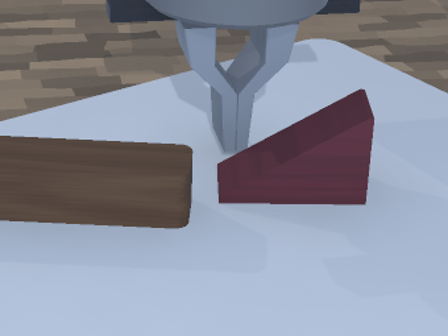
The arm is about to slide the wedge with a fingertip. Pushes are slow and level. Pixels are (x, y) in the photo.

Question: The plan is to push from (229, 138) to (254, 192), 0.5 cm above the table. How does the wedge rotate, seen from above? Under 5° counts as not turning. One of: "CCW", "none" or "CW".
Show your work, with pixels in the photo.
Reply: In the photo, it goes mostly down.
The center of mass is at (312, 158). Projected to the push's height, it's at (311, 175).
The push's line passes left of the center of mass.
Pushing down, left of the center of mass, turns it counterclockwise.
Answer: CCW
